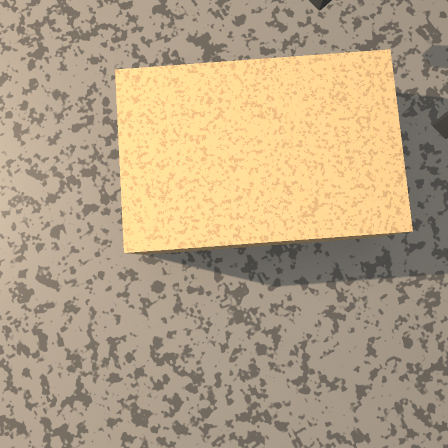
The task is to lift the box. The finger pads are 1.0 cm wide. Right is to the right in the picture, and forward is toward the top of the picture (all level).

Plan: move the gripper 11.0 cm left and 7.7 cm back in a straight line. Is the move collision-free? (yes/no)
no
